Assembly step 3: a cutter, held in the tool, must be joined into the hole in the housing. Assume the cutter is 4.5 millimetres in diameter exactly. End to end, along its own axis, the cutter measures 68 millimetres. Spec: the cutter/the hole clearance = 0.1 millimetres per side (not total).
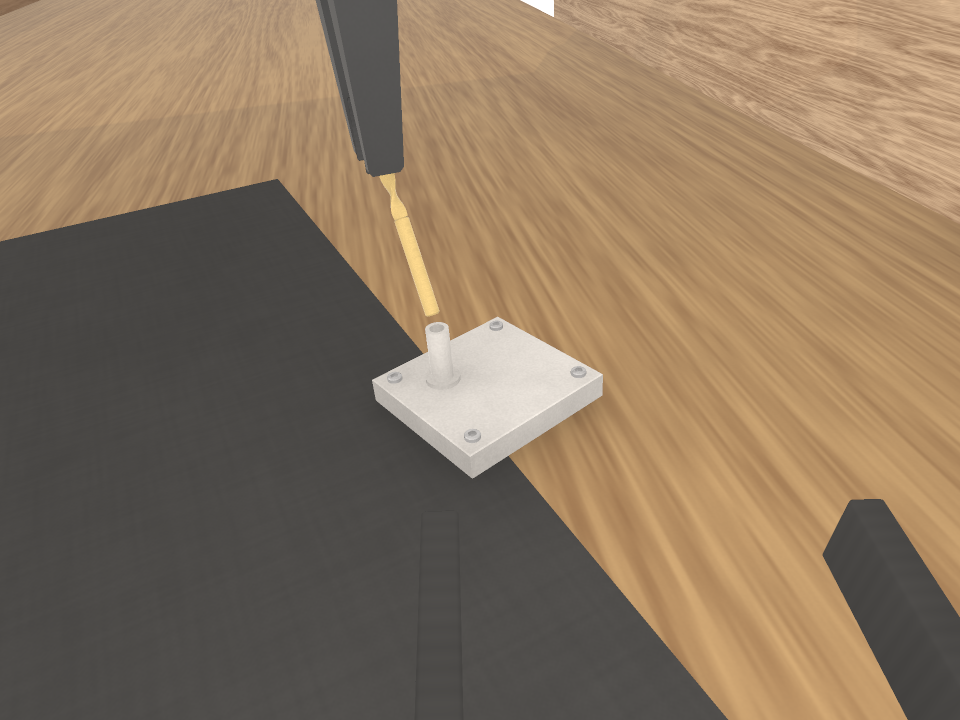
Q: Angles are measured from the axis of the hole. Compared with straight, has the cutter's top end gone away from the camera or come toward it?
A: Away
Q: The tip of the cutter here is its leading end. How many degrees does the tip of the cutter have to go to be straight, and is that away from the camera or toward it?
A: 28°, away from the camera
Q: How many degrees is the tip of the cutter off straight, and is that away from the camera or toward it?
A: 28°, toward the camera
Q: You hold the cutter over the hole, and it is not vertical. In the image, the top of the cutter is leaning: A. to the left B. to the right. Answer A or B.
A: A
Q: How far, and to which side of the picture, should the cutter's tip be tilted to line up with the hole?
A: 11° to the left
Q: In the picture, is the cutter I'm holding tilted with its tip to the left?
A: No
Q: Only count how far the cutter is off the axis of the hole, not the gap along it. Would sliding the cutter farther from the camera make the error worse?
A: Yes
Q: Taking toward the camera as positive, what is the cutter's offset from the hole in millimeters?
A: -1.1 mm
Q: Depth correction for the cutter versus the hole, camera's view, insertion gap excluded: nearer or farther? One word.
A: nearer
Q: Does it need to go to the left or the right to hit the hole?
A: right
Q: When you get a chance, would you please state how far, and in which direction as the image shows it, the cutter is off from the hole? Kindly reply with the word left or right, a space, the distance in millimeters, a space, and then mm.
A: left 0.6 mm
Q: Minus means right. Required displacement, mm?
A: -0.6 mm
